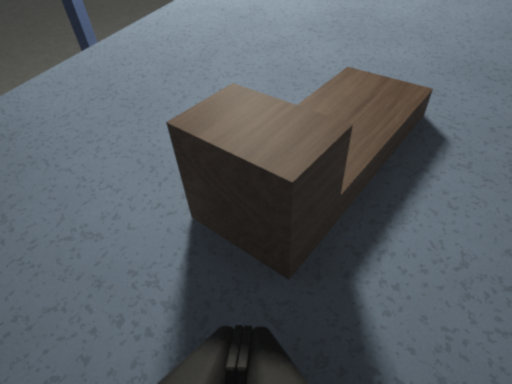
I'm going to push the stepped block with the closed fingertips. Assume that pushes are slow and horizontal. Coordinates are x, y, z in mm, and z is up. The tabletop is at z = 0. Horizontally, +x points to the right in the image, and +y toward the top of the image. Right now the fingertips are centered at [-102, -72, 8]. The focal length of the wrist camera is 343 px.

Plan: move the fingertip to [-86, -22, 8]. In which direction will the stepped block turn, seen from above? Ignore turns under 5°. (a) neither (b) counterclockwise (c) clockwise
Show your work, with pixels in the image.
The push goes from [244, 348] to [286, 222].
In the image, it goes mostly up.
The center of mass is at [308, 149]. Projected to the push's height, it's at [307, 164].
The push's line passes through the center of mass.
Pushing up, through the center of mass, slides it with almost no turn.
Answer: a
